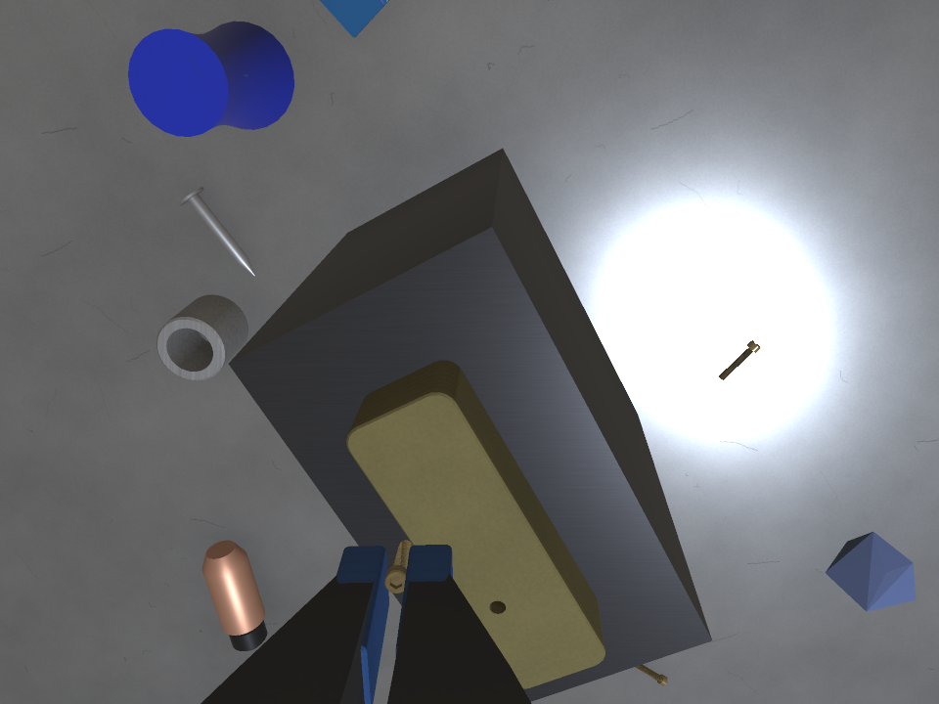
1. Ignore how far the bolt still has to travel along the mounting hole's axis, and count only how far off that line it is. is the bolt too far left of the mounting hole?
yes
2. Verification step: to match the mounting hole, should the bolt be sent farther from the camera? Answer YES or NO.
YES
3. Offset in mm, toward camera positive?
14.3 mm
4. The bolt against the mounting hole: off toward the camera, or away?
toward the camera
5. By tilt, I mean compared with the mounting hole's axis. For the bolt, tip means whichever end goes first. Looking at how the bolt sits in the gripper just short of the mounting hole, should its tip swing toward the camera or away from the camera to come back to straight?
Its tip should swing 18.0° toward the camera.
